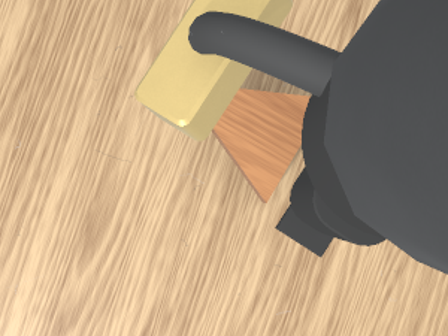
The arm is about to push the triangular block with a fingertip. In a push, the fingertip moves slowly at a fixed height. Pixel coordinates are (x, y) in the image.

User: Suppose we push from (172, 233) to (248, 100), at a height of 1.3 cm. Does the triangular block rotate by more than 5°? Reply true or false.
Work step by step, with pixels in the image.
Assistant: In the image, it goes mostly up.
The center of mass is at (256, 129).
The push's line passes left of the center of mass.
Pushing up, left of the center of mass, turns it clockwise.
Answer: true
